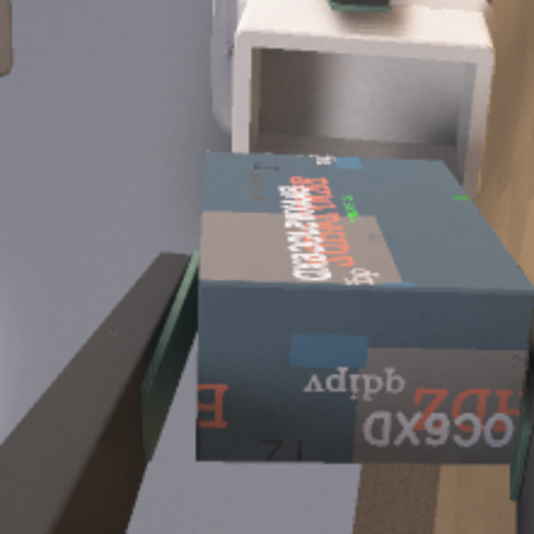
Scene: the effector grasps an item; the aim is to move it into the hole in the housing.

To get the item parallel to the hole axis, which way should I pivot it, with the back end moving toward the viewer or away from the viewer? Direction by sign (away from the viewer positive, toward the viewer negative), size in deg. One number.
+8
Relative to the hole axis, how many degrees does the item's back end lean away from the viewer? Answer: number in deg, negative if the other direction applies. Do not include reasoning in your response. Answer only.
-8
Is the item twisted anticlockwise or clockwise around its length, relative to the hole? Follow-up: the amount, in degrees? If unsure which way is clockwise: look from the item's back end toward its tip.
0°
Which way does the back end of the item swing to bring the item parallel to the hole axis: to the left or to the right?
Left
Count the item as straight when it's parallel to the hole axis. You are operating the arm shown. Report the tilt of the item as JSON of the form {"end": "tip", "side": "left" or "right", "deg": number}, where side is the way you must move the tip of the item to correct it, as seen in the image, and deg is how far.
{"end": "tip", "side": "right", "deg": 6}
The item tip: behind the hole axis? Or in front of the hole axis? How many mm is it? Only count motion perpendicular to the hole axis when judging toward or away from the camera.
7.9 mm behind
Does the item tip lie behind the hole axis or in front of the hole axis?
Behind
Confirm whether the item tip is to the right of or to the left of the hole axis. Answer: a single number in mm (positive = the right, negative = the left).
-4.5
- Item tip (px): [321, 222]
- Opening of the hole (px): [359, 119]
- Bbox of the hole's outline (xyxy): [248, 46, 477, 188]
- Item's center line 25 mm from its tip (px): [336, 278]
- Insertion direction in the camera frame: [0.02, -0.49, 0.87]
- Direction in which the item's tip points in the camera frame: [-0.09, -0.37, 0.93]
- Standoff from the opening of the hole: 21.9 mm
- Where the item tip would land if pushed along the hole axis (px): [327, 165]
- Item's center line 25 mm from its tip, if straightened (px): [313, 304]
